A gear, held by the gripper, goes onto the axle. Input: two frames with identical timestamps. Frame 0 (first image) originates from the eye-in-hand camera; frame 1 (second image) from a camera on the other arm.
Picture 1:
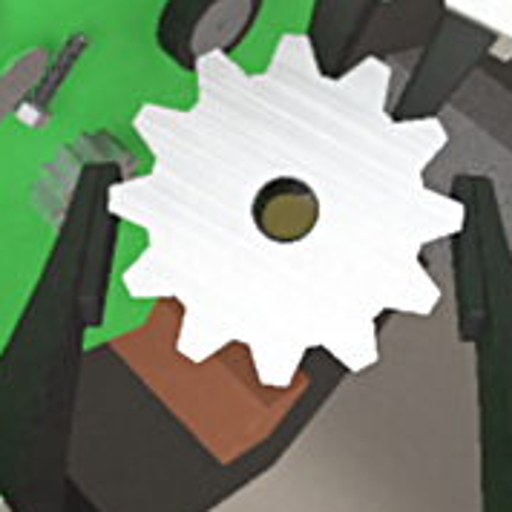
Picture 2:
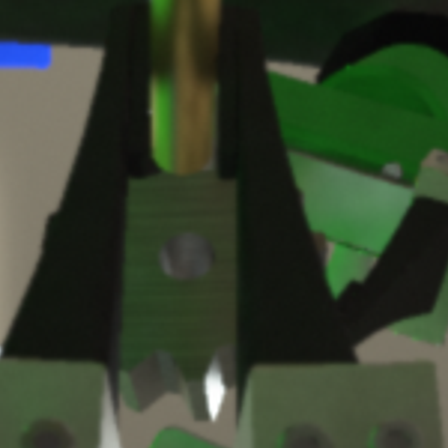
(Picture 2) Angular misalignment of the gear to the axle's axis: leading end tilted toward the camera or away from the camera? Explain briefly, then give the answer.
Leading end at [186, 256]
10 mm back along its center line: [191, 284]
If it were straight, that would be at [186, 282]
The difference has a component of 1.4 px toward the camera
At about 4.83 px/mm, that's 1.4 / 4.83 = 0.3 mm
Its rear end leans asin(0.3 / 10) = 2° that way, so its leading end points away from the camera
Answer: away
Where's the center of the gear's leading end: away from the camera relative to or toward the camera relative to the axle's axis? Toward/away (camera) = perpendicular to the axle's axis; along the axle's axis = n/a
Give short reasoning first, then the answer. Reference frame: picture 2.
Leading end at [186, 256], axle at [182, 150]
Gap along the axis ≈ 27.4 mm
Pushed straight on, it lands at [189, 167]
Its miss has a component of 16.6 px toward the camera
Scale that way ≈ 5.39 px/mm
Offset = 16.6 / 5.39 = 3.1 mm
Answer: toward
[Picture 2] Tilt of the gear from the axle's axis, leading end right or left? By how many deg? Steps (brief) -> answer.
Leading end at [186, 256]
10 mm back along its center line: [191, 284]
If it were straight, that would be at [186, 282]
The difference has a component of 5.4 px right
At about 5.65 px/mm, that's 5.4 / 5.65 = 1.0 mm
Its rear end leans asin(1.0 / 10) = 6° that way, so its leading end points left
Answer: left, 6 deg
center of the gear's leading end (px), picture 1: [285, 207]
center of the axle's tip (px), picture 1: [287, 219]
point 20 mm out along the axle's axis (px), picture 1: [275, 220]
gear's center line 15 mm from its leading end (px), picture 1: [285, 209]
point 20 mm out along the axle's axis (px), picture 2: [181, 218]
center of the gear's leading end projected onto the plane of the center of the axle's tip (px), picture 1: [300, 207]
